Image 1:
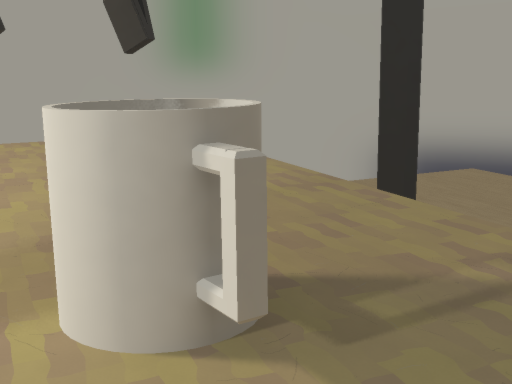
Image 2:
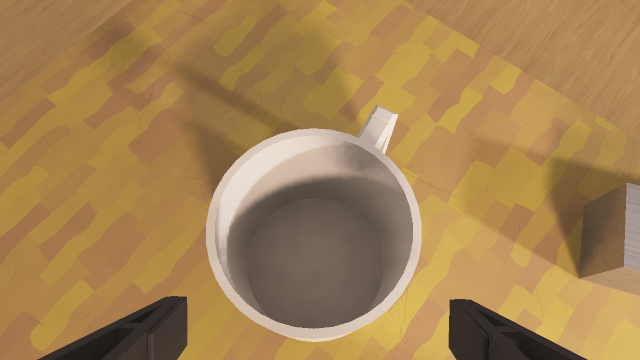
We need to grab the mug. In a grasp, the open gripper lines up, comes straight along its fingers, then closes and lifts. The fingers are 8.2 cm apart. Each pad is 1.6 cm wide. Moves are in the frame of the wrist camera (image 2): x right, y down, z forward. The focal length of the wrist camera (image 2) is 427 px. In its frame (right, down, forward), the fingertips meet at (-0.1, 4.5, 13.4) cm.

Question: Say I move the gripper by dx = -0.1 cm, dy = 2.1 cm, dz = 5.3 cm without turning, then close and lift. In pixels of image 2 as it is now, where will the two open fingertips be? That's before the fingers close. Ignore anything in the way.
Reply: (223, 328) and (410, 330)

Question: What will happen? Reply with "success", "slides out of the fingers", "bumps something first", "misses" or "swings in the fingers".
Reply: slides out of the fingers

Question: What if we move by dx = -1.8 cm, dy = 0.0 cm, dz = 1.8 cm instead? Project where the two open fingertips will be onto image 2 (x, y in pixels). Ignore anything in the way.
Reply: (152, 304) and (382, 306)

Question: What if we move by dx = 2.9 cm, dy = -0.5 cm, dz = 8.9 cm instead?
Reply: (296, 255) and (453, 257)

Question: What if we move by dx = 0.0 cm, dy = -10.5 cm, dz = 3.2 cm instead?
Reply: (213, 23) and (423, 25)

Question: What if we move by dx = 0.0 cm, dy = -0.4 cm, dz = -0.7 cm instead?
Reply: (180, 314) and (456, 317)
